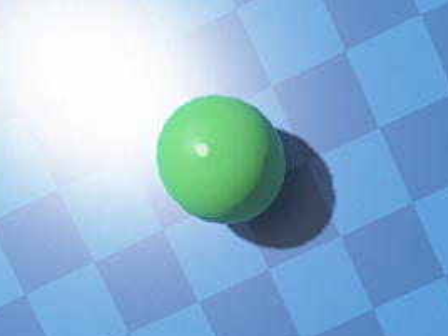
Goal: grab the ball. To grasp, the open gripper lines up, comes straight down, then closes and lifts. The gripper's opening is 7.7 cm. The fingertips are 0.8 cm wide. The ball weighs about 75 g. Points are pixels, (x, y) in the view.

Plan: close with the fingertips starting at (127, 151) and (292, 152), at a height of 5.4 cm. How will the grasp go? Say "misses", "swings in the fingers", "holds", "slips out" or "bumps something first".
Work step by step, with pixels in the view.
Way in: clear.
The fingers overlap it by 0.8 cm from their tips.
They meet a corner or a slope.
That's too steep for friction to hold.
Answer: slips out
